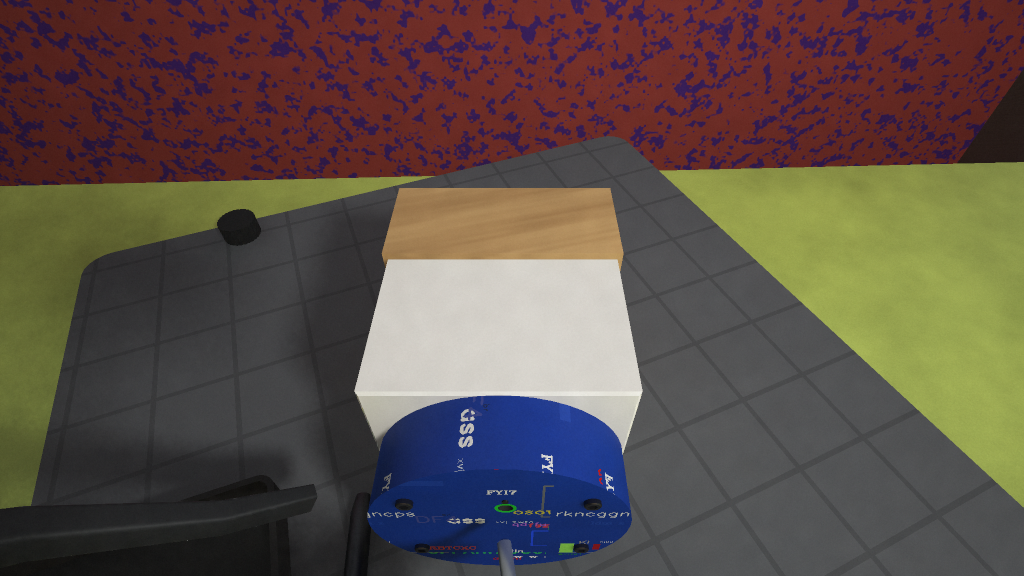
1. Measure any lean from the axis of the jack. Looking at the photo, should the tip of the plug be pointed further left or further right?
It should be pointed further right.
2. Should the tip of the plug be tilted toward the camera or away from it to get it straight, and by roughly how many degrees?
Toward the camera, 8°
